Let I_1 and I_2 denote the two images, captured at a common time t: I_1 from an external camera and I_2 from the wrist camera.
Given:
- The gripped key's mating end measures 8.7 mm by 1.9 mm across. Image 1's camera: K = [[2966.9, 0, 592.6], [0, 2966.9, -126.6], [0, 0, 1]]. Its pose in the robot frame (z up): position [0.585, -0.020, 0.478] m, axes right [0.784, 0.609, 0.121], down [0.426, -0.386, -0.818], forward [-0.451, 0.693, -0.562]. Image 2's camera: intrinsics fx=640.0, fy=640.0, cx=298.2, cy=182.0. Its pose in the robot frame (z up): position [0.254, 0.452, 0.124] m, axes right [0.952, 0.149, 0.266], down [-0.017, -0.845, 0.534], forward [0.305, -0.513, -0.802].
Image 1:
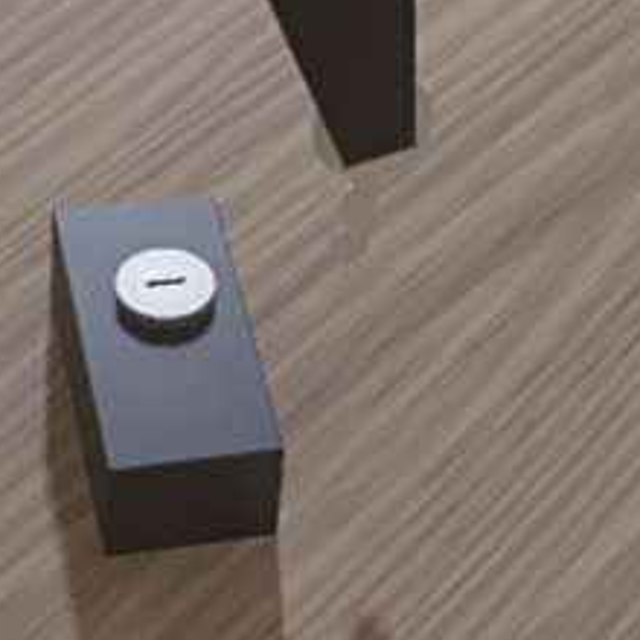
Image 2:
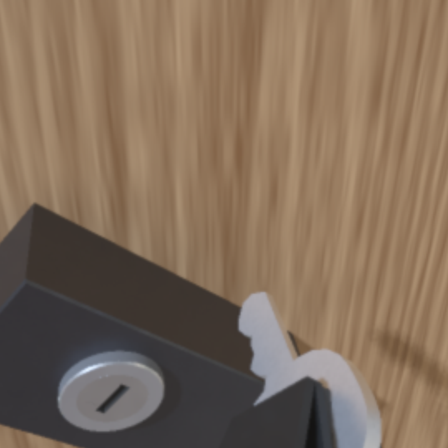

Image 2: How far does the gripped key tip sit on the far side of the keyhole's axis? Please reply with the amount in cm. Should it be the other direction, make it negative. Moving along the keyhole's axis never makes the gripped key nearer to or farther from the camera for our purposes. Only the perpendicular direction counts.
-2.47

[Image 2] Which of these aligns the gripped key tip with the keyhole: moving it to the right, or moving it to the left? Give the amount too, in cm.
left, 3.02 cm

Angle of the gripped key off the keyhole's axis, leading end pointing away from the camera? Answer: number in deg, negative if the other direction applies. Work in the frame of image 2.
9
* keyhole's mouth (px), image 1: [165, 282]
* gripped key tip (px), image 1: [344, 261]
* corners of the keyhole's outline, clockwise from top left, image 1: [143, 280], [185, 276], [187, 283], [145, 288]
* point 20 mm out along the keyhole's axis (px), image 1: [169, 213]
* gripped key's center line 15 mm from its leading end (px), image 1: [355, 205]
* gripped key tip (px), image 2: [250, 301]
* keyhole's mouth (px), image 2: [112, 398]
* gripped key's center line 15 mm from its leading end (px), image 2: [268, 349]
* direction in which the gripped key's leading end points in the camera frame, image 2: [-0.27, -0.40, 0.87]
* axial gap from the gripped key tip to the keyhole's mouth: 0.43 cm
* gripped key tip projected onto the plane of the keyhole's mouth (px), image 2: [246, 286]
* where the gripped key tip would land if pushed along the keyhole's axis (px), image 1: [343, 276]

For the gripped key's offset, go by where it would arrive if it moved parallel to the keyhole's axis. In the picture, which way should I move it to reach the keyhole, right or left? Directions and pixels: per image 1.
left

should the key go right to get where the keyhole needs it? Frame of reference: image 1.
no
